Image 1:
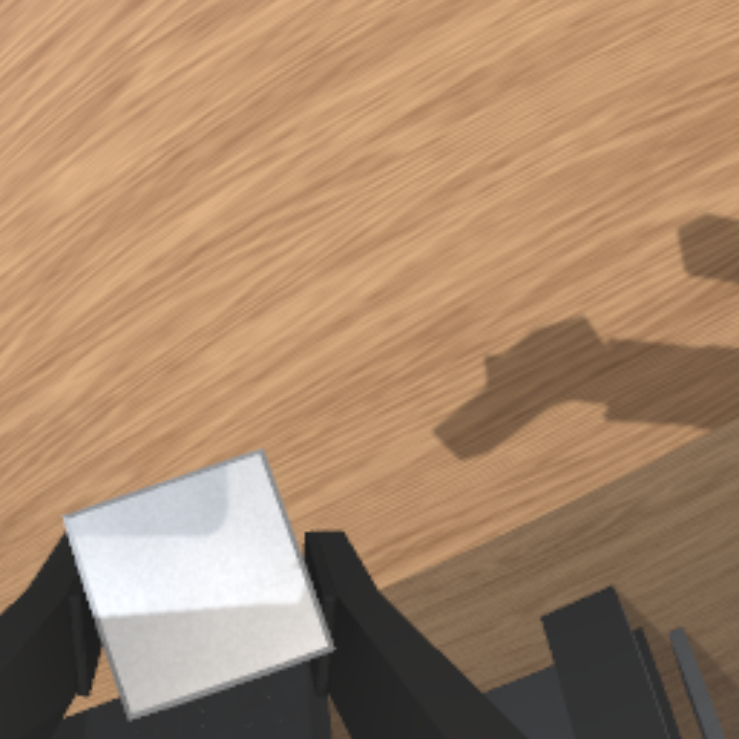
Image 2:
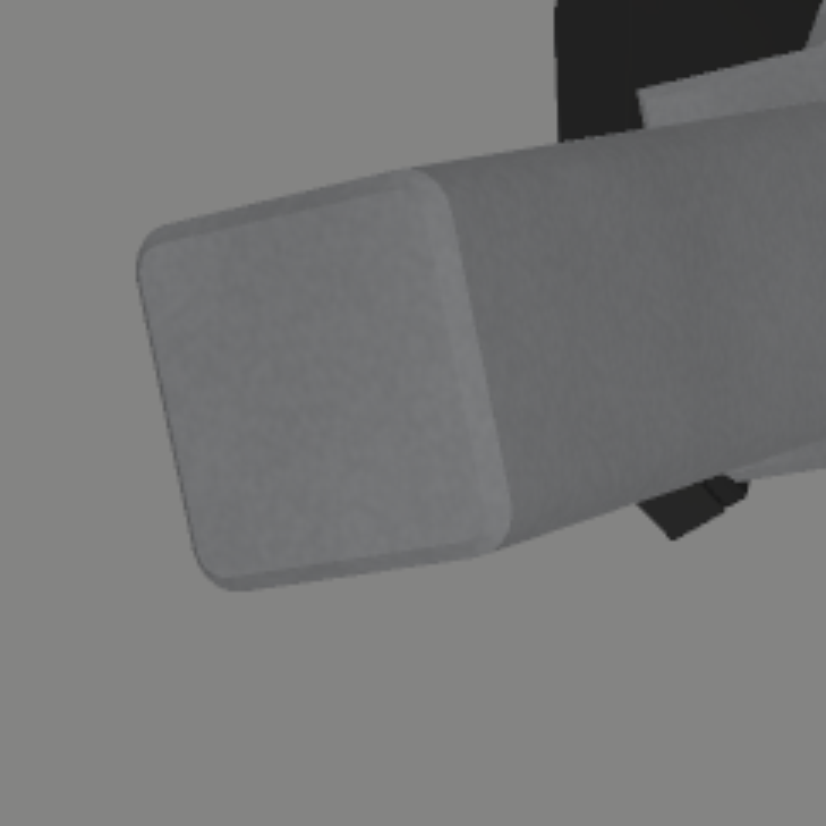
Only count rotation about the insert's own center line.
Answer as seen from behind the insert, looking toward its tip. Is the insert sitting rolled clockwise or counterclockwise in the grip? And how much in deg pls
19° counterclockwise
